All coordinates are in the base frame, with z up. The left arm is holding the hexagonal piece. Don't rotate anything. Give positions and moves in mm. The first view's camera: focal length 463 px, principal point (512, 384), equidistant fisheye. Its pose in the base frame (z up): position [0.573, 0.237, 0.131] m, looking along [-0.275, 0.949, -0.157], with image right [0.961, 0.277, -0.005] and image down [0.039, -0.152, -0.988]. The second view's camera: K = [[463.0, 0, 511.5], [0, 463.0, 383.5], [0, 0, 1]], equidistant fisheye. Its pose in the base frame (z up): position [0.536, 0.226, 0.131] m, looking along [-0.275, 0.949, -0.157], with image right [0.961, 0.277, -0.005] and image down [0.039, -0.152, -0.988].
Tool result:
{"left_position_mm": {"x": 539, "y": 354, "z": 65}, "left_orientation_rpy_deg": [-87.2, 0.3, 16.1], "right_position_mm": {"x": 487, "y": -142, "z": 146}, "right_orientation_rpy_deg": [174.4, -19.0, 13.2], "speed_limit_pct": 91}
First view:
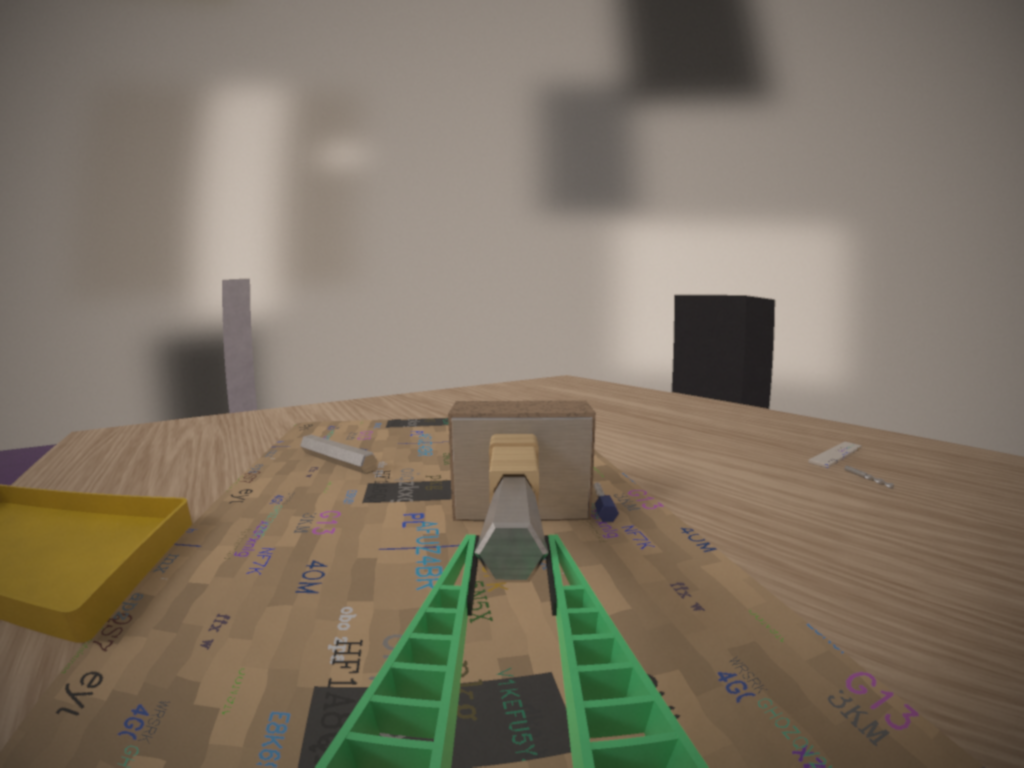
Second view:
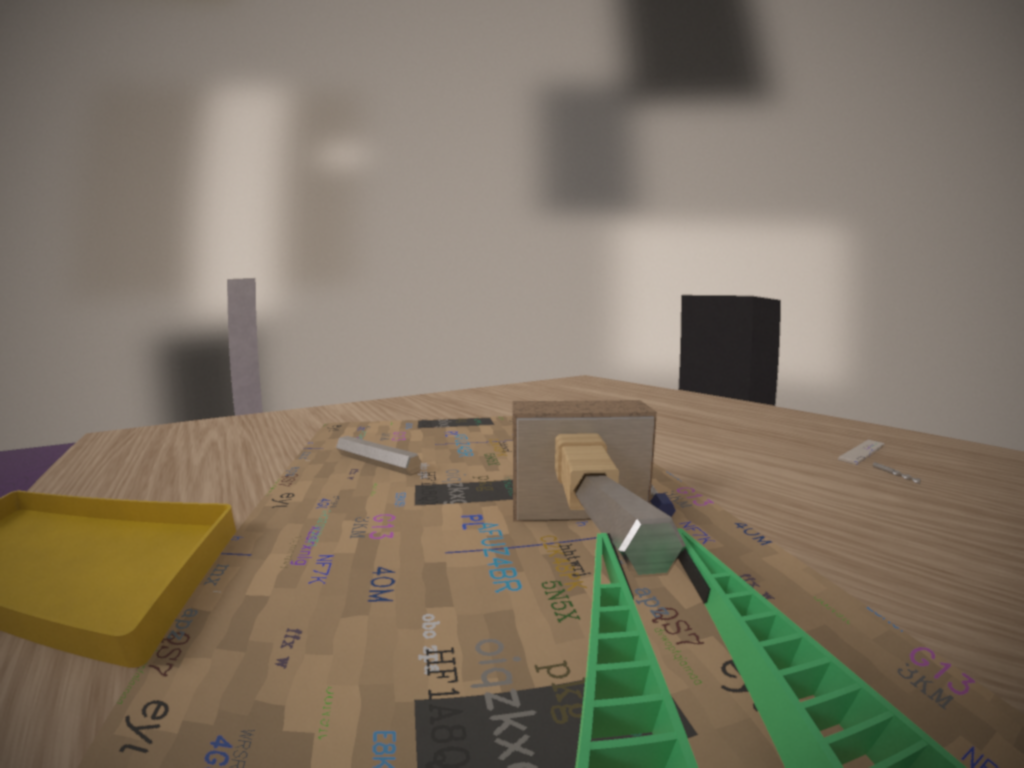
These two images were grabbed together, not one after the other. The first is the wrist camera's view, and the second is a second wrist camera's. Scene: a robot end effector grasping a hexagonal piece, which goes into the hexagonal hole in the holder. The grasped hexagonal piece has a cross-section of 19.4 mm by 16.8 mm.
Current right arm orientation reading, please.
[174.4, -19.0, 13.2]

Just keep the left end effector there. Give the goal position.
{"x": 539, "y": 354, "z": 65}
